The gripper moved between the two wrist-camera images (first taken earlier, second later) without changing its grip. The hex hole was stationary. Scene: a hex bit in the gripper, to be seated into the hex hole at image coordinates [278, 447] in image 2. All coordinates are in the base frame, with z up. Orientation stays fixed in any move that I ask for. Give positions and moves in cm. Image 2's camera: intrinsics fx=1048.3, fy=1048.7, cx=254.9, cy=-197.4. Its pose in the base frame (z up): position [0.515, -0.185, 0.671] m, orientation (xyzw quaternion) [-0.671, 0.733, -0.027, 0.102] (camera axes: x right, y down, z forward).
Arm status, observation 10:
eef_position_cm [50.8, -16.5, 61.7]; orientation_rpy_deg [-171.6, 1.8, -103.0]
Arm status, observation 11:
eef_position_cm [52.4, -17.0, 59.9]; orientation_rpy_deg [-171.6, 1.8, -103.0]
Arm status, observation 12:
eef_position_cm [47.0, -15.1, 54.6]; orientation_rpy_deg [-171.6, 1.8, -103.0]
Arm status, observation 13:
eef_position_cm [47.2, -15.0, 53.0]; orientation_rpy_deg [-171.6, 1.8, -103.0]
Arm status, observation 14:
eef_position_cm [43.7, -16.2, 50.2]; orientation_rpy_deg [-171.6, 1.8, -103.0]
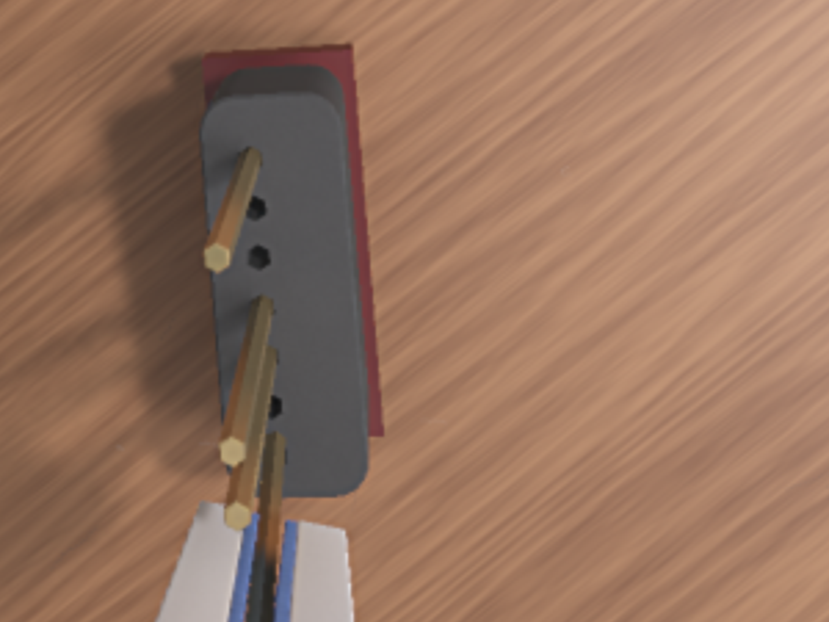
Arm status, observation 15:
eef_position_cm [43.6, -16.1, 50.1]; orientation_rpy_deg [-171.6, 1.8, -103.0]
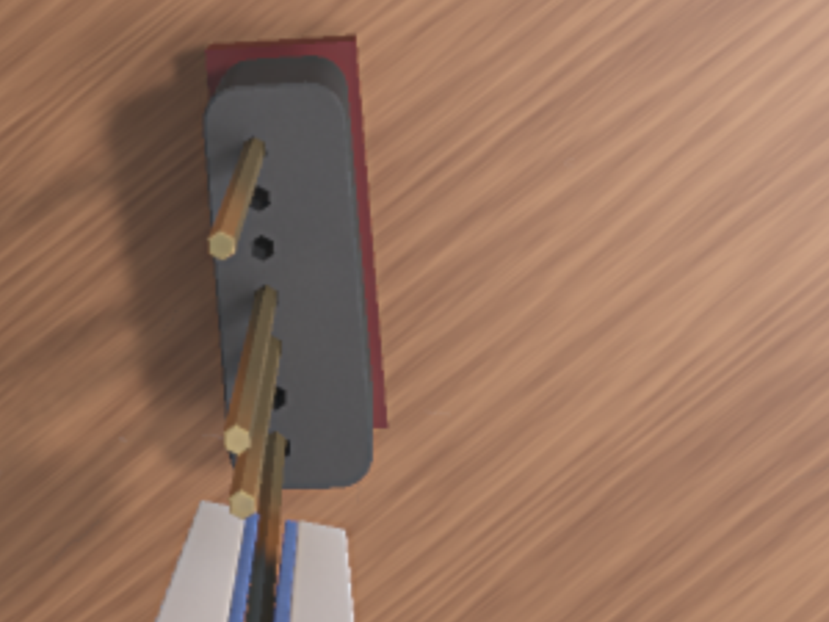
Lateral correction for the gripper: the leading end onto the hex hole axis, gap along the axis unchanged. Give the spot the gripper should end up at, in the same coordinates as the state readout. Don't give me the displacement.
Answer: [43.2, -16.1, 50.0]
